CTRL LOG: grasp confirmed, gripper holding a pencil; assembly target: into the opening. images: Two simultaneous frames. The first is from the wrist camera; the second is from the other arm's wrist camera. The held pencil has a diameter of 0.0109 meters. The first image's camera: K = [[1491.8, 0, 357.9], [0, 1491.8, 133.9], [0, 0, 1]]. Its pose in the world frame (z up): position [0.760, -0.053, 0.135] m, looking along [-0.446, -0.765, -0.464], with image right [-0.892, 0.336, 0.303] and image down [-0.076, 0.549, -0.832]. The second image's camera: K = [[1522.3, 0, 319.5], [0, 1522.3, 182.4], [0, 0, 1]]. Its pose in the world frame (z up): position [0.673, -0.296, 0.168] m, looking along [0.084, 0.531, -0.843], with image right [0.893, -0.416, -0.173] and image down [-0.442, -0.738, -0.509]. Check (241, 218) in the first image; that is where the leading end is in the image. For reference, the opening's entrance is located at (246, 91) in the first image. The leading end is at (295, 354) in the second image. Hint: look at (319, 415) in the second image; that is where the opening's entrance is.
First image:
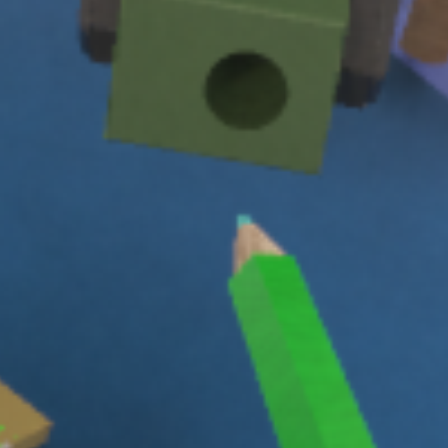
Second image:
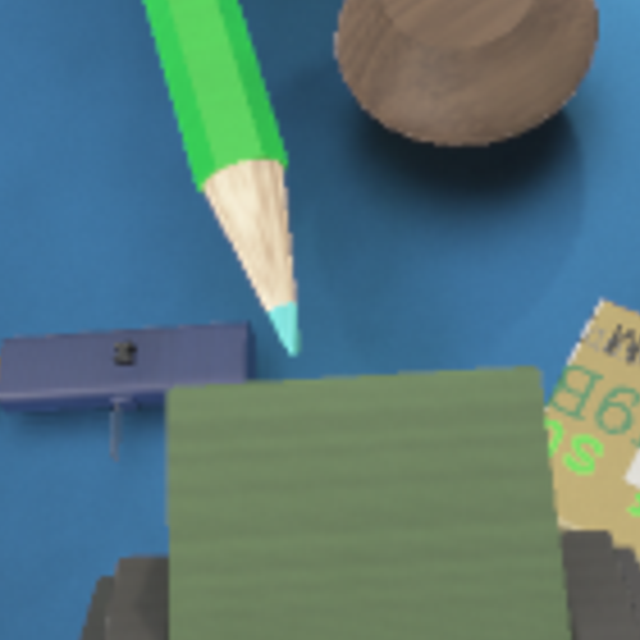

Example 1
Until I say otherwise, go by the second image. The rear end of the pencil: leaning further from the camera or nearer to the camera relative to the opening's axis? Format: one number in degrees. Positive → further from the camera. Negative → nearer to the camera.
-1
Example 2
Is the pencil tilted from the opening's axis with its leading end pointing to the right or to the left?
Right
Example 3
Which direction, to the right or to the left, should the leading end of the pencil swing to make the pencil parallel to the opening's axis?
Left
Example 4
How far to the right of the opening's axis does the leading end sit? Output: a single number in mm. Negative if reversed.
-2.1
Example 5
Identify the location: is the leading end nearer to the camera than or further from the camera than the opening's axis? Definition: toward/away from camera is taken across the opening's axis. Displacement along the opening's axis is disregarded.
Further
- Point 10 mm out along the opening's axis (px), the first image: (240, 114)
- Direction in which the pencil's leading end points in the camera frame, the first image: [-0.23, -0.36, 0.90]
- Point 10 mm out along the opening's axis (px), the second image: (314, 317)
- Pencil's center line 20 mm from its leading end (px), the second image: (247, 192)
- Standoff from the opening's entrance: 11.3 mm
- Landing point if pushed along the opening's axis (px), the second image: (300, 455)
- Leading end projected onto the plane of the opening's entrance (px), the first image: (247, 187)
